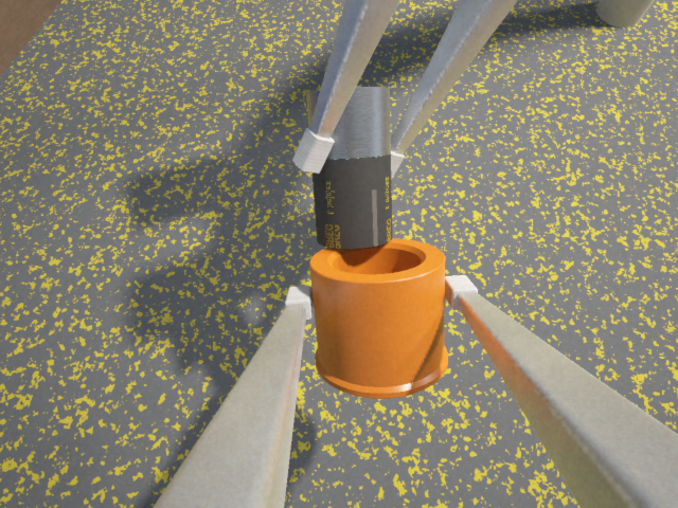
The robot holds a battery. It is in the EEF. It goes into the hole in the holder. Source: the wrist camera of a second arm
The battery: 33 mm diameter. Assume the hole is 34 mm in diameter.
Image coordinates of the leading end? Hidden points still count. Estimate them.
x=354, y=239
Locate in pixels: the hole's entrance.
x=376, y=256
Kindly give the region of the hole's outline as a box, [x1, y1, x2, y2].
[332, 243, 421, 272]
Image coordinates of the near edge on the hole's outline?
x=378, y=272
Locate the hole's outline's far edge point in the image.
x=374, y=244
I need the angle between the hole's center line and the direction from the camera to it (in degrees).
71°
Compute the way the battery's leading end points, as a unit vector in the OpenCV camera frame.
[0.06, 0.96, 0.28]
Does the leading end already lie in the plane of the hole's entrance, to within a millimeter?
Yes
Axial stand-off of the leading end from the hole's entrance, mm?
1 mm
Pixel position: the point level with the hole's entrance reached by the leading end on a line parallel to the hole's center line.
x=354, y=240
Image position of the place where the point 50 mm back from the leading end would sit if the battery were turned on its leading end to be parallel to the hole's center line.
x=347, y=120
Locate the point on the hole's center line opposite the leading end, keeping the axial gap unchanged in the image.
x=376, y=255
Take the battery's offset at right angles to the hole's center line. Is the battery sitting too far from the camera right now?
Yes
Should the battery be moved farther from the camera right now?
No
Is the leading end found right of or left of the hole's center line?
Left
